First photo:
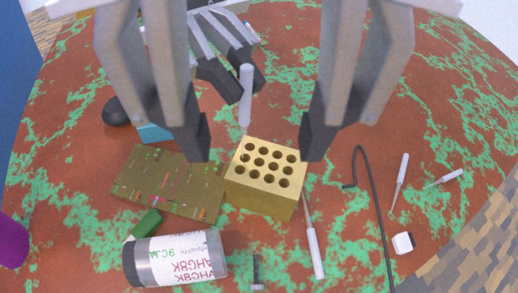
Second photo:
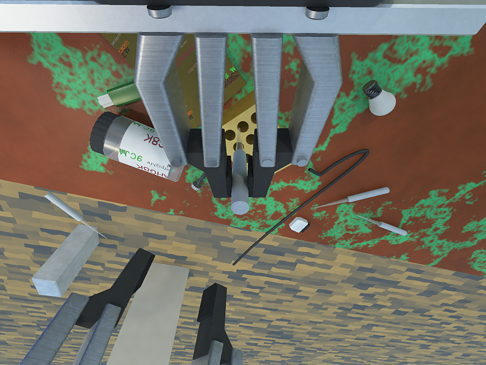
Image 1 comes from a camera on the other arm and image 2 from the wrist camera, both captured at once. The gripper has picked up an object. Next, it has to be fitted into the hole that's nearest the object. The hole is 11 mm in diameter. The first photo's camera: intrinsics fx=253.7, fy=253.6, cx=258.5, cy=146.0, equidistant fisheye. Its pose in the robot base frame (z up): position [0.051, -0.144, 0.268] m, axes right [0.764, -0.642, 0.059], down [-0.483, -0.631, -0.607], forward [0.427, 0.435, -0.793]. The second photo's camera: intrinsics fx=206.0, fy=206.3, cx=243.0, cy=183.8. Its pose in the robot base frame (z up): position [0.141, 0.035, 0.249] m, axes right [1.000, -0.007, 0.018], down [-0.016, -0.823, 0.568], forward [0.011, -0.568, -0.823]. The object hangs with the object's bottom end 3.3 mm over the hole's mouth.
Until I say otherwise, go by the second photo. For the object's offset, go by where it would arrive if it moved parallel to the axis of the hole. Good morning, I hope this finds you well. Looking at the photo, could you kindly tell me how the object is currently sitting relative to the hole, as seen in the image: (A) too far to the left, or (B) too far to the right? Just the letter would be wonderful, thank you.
A

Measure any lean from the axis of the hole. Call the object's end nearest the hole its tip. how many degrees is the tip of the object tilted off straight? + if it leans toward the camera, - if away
+2°

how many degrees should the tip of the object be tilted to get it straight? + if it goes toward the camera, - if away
-2°
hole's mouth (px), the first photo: [245, 157]
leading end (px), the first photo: [242, 157]
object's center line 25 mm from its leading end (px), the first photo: [243, 142]
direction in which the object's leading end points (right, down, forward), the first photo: [-0.08, 0.59, 0.80]
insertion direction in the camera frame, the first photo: [-0.06, 0.61, 0.79]
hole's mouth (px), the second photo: [243, 126]
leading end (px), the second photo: [239, 128]
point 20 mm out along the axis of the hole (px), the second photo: [243, 134]
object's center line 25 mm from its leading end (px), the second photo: [239, 139]
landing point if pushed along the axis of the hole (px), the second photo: [239, 127]
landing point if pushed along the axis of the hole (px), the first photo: [242, 159]

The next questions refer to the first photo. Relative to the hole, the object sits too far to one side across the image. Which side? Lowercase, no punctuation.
left
